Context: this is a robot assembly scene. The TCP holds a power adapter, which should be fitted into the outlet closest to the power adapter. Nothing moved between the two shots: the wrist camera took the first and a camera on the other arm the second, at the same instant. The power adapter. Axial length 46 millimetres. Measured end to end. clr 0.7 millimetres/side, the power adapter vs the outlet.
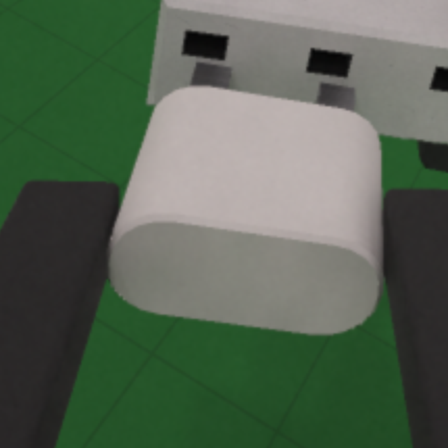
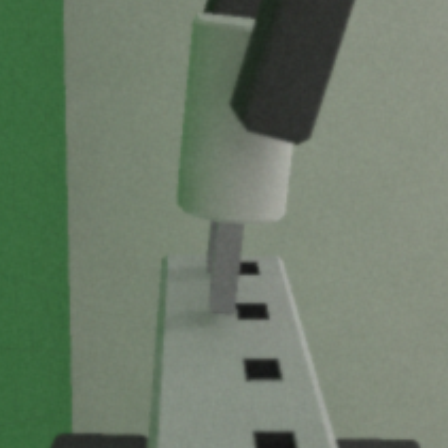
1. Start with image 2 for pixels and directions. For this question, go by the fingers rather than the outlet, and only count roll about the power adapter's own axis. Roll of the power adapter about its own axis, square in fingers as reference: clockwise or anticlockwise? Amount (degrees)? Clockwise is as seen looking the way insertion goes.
6 deg clockwise

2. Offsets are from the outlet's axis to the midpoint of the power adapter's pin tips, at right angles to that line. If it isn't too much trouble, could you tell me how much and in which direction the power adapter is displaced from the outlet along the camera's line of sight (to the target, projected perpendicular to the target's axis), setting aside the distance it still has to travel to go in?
2.5 mm toward the camera

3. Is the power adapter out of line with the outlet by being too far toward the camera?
Yes

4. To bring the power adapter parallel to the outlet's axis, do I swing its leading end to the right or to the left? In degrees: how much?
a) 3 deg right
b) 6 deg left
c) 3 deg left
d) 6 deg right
a

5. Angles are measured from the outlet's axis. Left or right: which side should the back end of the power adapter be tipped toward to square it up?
Left

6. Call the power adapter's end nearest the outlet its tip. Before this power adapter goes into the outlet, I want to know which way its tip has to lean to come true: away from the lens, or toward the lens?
Away from the lens

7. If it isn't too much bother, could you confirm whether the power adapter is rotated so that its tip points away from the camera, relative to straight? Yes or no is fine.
No
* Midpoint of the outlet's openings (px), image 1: (267, 54)
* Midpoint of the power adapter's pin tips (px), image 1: (274, 82)
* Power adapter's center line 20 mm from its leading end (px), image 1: (264, 154)
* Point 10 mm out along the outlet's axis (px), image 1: (264, 89)
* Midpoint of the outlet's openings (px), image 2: (248, 288)
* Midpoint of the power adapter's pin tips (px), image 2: (219, 287)
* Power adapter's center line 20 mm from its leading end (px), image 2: (230, 175)
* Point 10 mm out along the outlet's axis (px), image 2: (251, 234)
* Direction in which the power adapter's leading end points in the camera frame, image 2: [-0.12, 0.98, 0.15]
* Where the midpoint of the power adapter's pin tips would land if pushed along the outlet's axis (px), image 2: (219, 292)
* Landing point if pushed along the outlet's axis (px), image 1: (275, 79)

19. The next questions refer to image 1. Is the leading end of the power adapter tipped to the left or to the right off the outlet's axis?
Right

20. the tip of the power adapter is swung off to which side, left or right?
right
